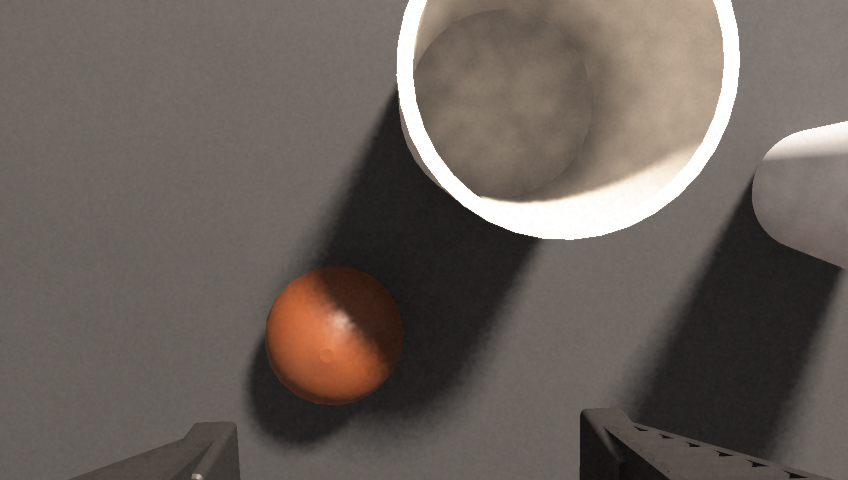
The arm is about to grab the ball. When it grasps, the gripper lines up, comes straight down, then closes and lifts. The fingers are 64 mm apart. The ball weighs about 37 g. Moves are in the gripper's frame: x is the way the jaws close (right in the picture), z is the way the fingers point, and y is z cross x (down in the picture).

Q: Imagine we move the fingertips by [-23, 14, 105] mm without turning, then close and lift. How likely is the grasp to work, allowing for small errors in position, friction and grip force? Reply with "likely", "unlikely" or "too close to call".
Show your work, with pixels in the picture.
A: Open fingertips: [251, 362] and [432, 356]
Their height above the table: 29 mm
Way in: clear.
The fingers overlap it by 20 mm from their tips.
Width at the pads: 47 mm
Once gripped, the pads press on it about 10° from head-on.
Weight: about 37 g
Center of mass: [335, 334], 8 mm horizontally from the middle of where it's gripped
The pads can hold that.
Answer: likely
